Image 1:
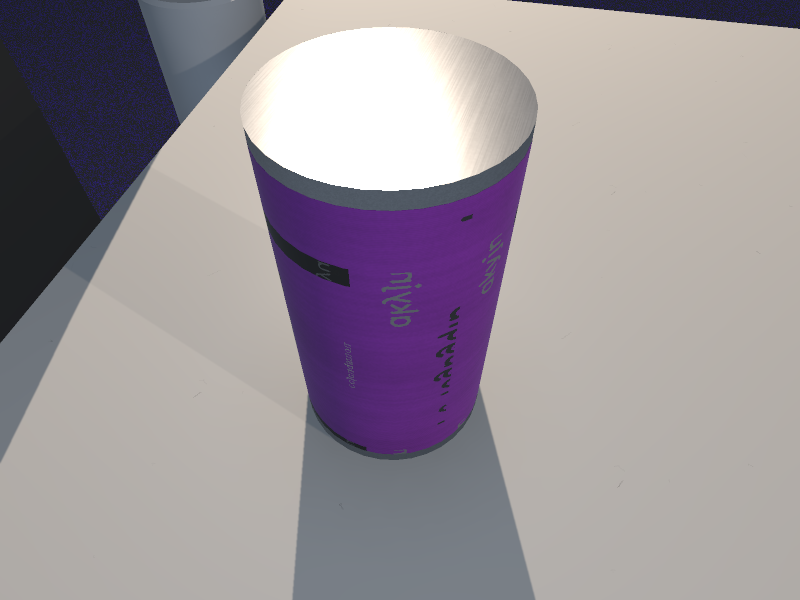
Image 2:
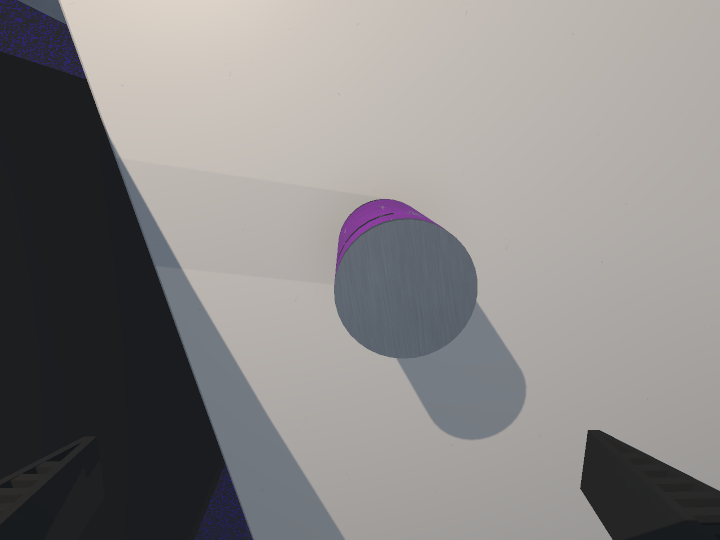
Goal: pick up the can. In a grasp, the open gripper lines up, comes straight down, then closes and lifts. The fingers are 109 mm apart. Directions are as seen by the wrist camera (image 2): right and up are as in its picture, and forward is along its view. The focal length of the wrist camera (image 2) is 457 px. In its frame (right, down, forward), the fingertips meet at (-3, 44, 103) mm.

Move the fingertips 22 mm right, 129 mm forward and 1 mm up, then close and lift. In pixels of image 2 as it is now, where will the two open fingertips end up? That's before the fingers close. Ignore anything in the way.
(290, 354) and (503, 352)

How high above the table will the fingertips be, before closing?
107 mm

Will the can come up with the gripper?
No.
